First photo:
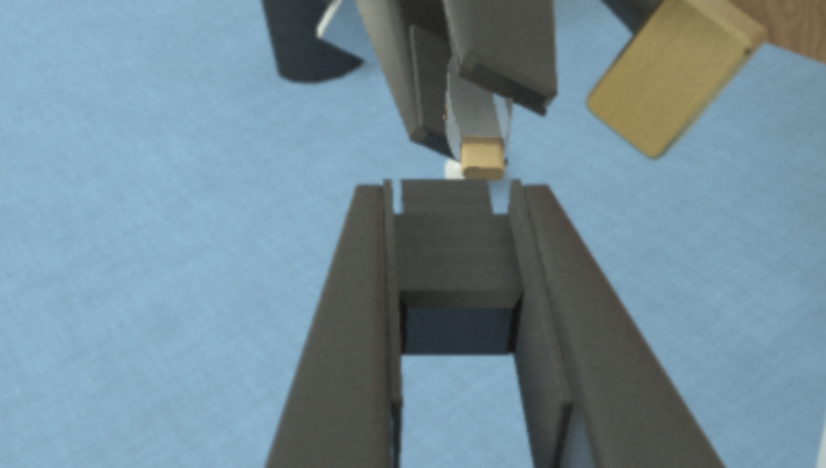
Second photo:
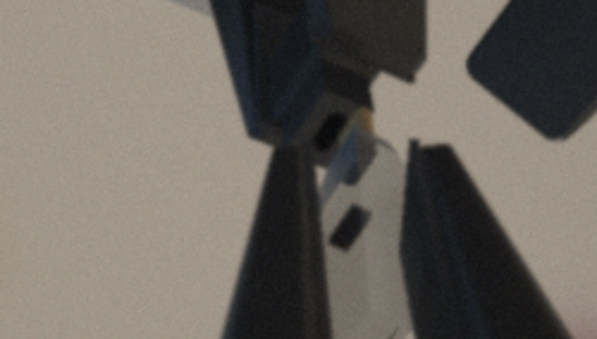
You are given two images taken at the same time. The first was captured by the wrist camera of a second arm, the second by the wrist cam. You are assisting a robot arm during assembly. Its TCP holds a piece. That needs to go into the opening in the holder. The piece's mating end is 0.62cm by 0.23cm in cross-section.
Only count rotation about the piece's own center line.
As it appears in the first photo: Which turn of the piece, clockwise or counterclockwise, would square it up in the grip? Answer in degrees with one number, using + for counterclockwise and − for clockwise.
-29
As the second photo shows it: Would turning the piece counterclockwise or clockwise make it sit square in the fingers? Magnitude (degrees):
29° counterclockwise
